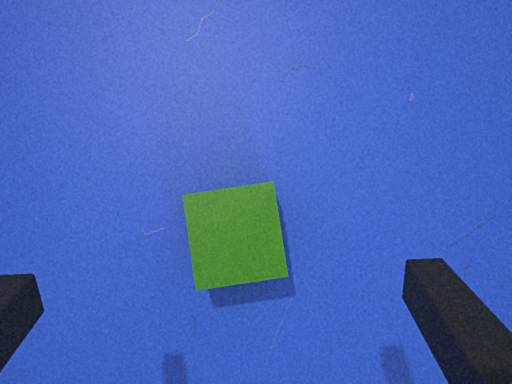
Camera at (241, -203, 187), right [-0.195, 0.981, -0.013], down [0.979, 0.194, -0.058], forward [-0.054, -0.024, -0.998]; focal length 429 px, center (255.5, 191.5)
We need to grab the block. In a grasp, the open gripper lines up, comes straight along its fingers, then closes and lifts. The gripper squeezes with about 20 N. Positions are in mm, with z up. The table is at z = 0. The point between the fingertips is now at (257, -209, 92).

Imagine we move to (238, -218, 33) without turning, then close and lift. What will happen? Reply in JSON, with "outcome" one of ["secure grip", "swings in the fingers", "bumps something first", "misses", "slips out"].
{"outcome": "misses"}

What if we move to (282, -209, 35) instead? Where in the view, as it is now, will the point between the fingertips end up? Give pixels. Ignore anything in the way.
(222, 329)

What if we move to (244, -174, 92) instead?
(388, 259)
